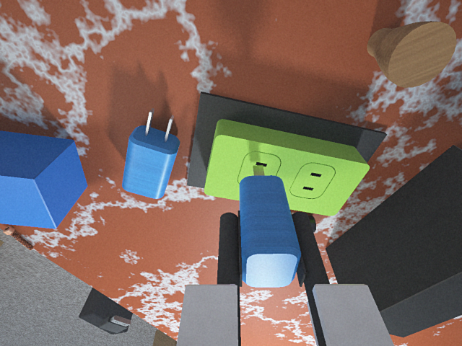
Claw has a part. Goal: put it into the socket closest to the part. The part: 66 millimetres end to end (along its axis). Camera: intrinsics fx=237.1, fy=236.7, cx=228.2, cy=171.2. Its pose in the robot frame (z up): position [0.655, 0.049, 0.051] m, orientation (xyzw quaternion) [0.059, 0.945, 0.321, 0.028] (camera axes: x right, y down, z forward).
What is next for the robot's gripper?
Roll the part 14° clockwise, as seen from its rear end. Move the part 1.0 mm to the right and 3.9 mm further from the camera. Then slide it straight in.
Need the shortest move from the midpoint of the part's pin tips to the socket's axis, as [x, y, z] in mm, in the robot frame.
[-1.2, 3.8, 0.0]
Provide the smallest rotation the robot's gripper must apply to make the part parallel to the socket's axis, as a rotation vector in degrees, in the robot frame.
[2, 0, 0]
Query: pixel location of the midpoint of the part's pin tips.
(257, 173)
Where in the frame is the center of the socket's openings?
(258, 171)
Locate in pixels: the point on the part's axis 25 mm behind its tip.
(261, 202)
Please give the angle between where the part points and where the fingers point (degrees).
0
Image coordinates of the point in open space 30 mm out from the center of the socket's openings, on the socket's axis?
(263, 203)
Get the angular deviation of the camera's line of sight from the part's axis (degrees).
40
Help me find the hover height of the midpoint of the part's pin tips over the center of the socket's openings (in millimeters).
6.8
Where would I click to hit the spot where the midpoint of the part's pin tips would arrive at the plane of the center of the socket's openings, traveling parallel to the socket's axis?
(256, 167)
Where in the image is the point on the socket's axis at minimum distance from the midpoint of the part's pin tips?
(259, 178)
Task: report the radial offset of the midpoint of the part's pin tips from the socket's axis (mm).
4.0
